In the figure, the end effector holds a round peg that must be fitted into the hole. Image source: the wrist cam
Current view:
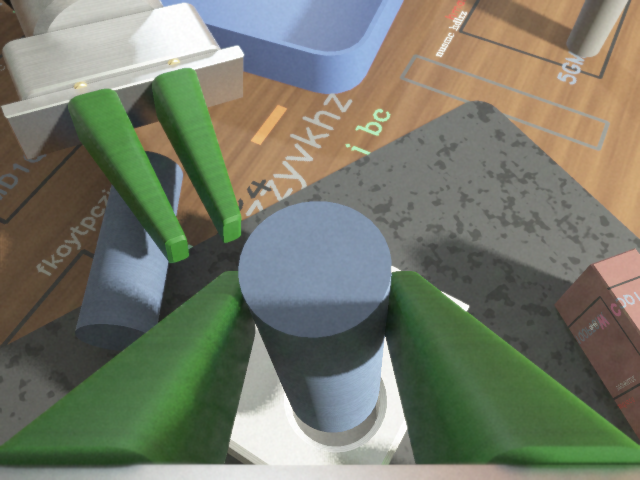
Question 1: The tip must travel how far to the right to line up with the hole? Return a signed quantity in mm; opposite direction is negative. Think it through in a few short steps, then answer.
Tip at (332, 384), hole at (335, 398)
Gap along the axis ≈ 13.0 mm
Pushed straight in, it lands at (331, 396)
Its miss has a component of 3.7 px to the left
Scale that way ≈ 3.35 px/mm
Offset = 3.7 / 3.35 = 1.1 mm
So: 1.1
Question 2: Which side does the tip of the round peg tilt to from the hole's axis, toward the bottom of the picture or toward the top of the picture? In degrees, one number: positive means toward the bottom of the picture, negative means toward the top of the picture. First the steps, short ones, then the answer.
Tip at (332, 384)
50 mm back along its center line: (322, 314)
If it were straight, that would be at (337, 314)
The difference has a component of 0.7 px toward the top of the picture
At about 4.61 px/mm, that's 0.7 / 4.61 = 0.2 mm
Its top leans asin(0.2 / 50) = 0° that way
So: 0
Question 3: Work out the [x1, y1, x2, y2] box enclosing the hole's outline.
[290, 354, 380, 444]
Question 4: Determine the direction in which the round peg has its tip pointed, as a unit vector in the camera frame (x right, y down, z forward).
[0.06, 0.51, 0.86]
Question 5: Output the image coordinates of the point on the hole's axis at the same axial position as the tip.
(336, 385)
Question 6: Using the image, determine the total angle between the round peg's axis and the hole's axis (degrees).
4 degrees
